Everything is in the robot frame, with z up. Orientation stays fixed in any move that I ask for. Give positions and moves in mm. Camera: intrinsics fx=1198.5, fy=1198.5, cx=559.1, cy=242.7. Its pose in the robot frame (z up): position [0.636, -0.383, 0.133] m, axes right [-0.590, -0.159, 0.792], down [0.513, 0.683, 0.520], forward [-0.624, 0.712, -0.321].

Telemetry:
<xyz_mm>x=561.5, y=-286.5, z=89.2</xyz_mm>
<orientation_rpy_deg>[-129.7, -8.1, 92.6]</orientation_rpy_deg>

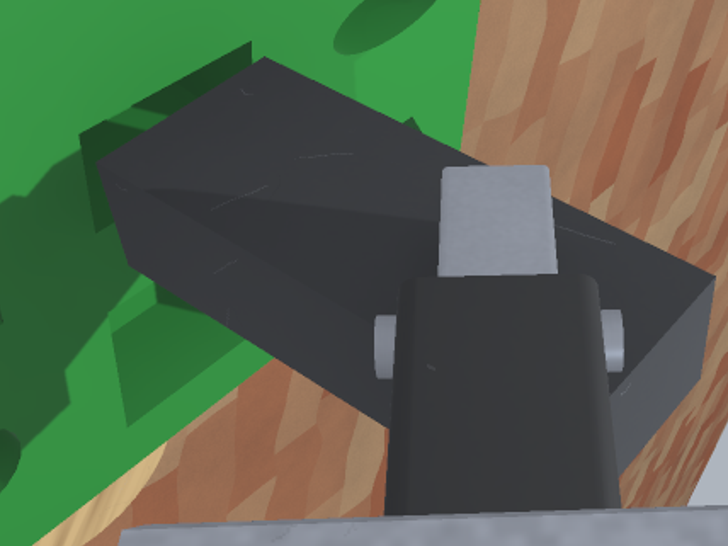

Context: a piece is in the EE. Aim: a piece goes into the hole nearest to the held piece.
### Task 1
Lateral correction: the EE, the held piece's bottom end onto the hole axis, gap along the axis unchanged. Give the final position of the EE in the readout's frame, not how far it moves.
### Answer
x=560.3, y=-286.0, z=89.2
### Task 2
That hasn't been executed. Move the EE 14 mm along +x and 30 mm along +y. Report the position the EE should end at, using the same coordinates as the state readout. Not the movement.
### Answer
x=575.5, y=-256.5, z=89.2
